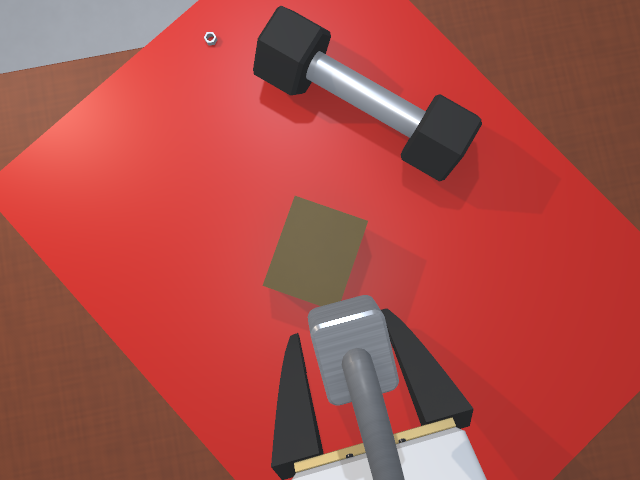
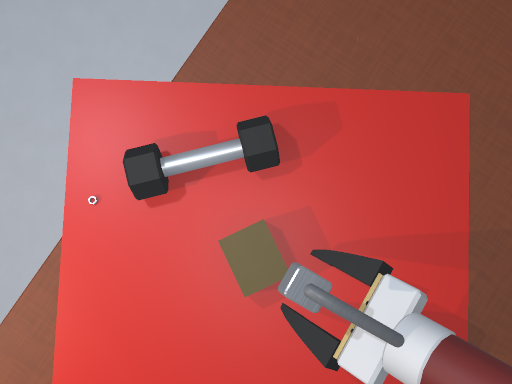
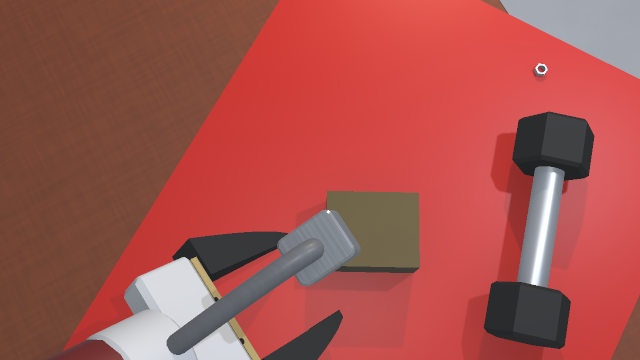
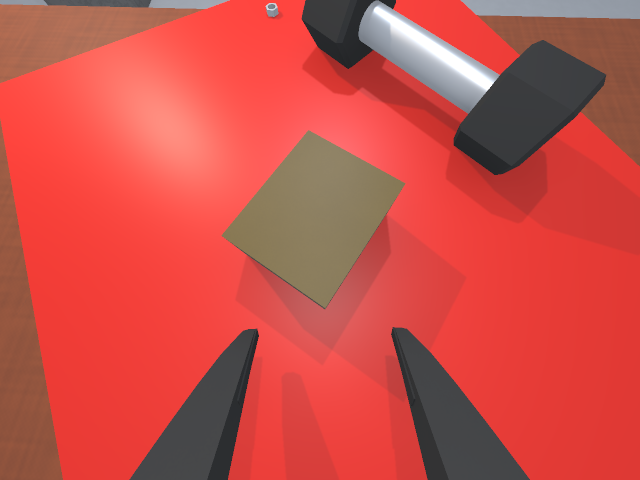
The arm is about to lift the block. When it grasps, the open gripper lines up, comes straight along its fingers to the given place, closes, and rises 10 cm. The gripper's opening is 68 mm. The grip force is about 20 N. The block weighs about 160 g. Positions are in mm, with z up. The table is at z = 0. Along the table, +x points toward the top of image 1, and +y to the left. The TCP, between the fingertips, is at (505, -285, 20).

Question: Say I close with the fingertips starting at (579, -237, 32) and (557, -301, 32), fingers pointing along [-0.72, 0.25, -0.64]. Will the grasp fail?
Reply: No.

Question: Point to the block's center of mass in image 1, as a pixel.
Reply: (315, 254)
